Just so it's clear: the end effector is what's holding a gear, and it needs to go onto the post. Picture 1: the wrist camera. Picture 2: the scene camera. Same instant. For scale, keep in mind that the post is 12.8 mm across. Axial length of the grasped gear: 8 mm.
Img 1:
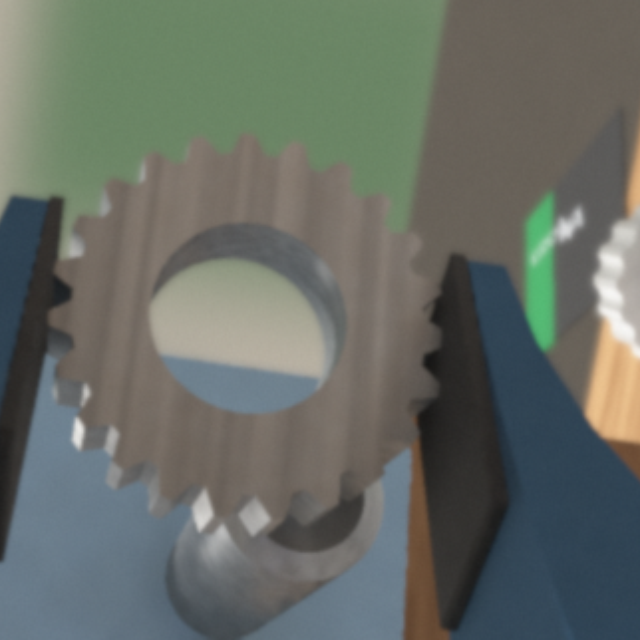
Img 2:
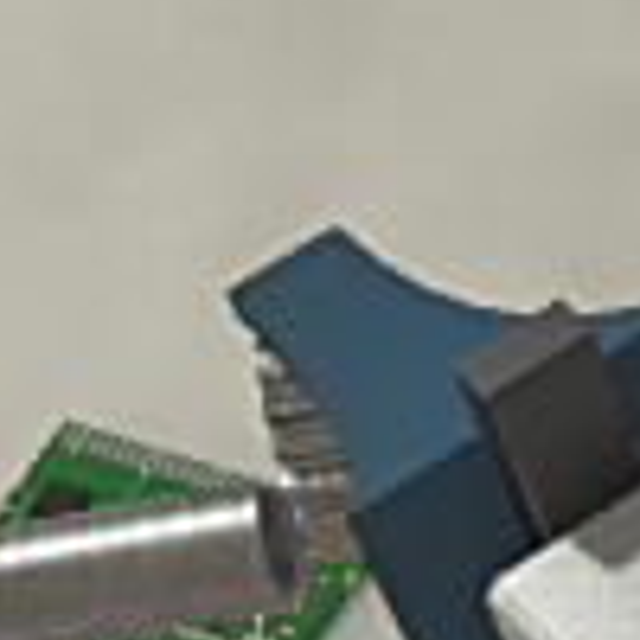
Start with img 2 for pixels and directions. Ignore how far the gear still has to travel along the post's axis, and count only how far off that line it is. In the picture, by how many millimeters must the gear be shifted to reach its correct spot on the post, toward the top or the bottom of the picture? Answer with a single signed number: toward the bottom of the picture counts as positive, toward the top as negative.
+11.6 mm
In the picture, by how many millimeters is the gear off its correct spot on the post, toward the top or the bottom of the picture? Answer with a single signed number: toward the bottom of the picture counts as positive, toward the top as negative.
-11.6 mm
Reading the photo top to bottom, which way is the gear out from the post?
Toward the top
